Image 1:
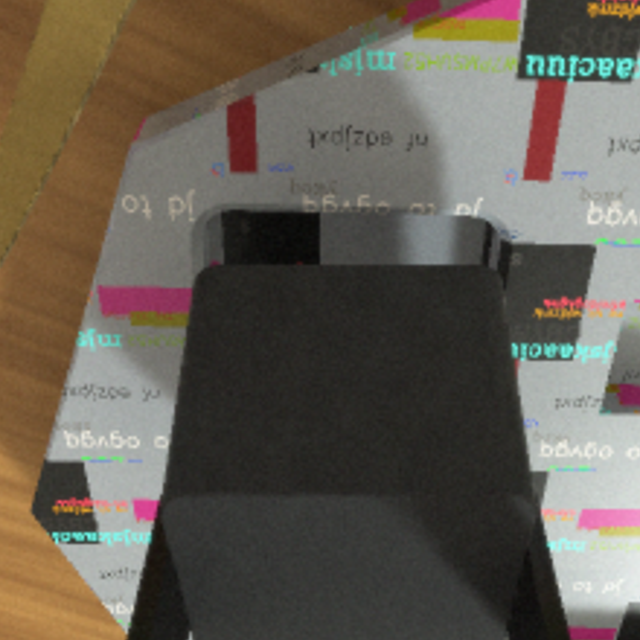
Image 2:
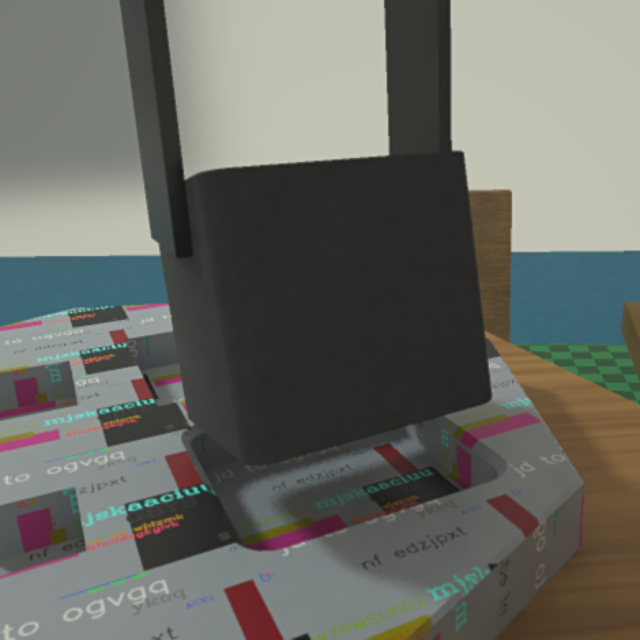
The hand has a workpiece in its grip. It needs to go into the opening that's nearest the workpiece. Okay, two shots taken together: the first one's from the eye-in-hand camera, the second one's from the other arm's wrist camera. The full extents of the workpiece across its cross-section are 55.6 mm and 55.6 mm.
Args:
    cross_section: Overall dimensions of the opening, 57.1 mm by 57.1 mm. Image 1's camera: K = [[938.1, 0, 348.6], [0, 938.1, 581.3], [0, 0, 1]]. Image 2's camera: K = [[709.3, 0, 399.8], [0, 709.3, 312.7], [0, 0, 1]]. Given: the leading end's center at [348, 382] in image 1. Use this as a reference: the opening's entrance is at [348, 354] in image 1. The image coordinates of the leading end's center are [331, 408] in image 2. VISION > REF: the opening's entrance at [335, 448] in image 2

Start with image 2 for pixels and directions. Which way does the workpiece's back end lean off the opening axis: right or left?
left
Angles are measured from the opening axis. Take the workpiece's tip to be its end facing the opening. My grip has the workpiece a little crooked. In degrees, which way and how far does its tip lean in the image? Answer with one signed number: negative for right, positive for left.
-5°
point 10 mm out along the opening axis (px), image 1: [348, 380]
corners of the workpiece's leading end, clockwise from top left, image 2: [183, 416], [383, 369], [502, 399], [249, 471]
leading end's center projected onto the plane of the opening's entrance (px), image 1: [348, 357]
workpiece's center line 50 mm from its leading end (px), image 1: [348, 588]
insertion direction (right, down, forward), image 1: [0.00, -0.68, 0.73]
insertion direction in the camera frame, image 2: [0.03, 0.95, 0.30]
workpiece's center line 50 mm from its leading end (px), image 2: [300, 189]
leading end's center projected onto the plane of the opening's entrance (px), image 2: [334, 446]
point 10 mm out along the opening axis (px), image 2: [332, 408]
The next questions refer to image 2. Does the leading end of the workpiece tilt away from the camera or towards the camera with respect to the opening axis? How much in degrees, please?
towards, 11 degrees
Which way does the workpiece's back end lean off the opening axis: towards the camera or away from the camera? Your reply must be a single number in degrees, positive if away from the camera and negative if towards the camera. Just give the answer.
+11
